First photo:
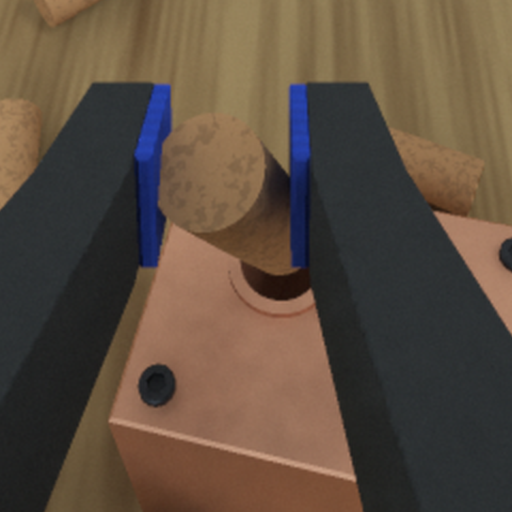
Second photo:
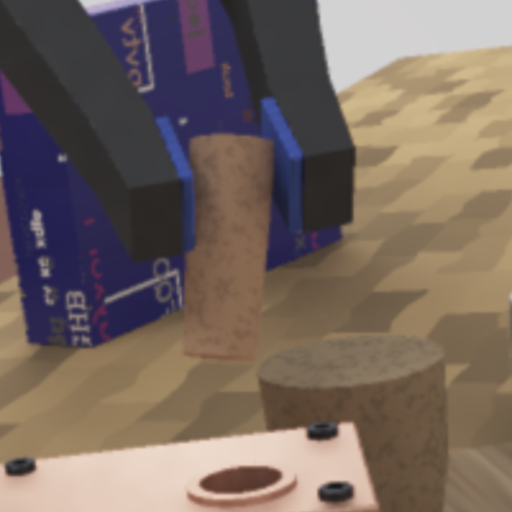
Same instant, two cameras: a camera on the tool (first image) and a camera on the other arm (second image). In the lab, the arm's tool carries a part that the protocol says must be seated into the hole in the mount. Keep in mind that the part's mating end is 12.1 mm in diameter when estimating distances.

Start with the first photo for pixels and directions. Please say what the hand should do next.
Tilt the part's tail end 14° right and 15° away from the camera, pivoting on its tip. Move the part 5 mm away from the camera. Then slide it straight in.
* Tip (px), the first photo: (280, 232)
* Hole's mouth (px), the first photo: (281, 259)
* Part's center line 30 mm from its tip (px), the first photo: (214, 175)
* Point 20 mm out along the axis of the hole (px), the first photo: (280, 192)
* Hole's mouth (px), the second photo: (240, 479)
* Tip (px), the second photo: (219, 357)
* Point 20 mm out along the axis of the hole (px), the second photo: (224, 351)
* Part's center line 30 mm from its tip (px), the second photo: (232, 157)
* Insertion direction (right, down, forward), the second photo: [0.16, 0.95, 0.28]
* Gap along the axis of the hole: 18 mm
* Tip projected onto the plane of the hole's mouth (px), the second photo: (233, 470)
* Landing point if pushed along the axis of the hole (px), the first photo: (281, 290)
